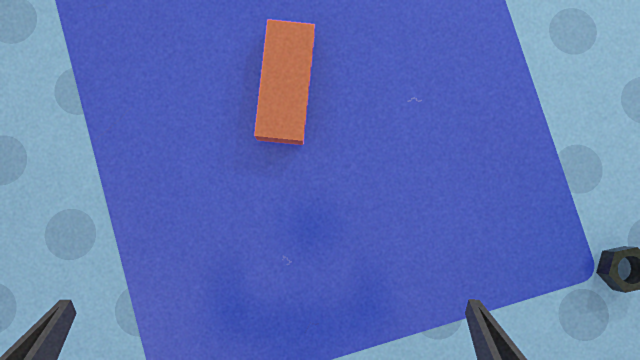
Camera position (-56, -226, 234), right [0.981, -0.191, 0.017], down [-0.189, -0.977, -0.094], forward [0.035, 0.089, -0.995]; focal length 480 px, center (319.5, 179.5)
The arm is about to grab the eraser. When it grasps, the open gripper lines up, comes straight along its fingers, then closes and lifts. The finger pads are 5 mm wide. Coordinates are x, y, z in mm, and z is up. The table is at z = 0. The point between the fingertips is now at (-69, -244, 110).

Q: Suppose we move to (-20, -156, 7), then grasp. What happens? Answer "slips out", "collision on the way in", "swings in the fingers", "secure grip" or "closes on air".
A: secure grip

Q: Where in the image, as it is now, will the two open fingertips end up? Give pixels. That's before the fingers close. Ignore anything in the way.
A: (254, 69) and (458, 71)

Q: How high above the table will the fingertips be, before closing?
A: 7 mm

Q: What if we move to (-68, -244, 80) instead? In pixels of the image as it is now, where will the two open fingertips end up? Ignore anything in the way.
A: (125, 289) and (439, 289)

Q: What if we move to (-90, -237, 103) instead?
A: (6, 292) and (378, 292)

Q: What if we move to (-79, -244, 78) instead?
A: (91, 295) and (404, 295)

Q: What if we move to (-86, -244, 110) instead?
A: (6, 319) and (401, 319)

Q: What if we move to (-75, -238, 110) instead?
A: (47, 288) and (438, 288)

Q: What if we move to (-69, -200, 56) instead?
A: (127, 163) and (394, 164)
